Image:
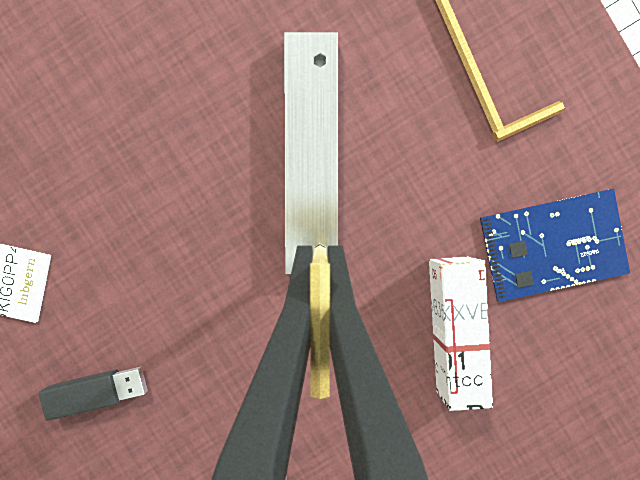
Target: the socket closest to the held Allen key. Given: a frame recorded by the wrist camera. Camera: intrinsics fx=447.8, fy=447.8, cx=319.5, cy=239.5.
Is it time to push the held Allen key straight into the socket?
Yes. It's lined up and straight, so guide it straight in.

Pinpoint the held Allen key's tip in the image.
(319, 251)

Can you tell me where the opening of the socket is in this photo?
(319, 250)

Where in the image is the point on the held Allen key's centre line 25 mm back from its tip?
(319, 255)

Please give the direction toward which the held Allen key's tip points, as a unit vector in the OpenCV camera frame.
[0.00, -0.04, 1.00]

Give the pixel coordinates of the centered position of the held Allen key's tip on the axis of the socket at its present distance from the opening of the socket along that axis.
(319, 251)

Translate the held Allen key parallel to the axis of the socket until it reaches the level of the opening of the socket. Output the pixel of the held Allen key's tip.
(320, 250)
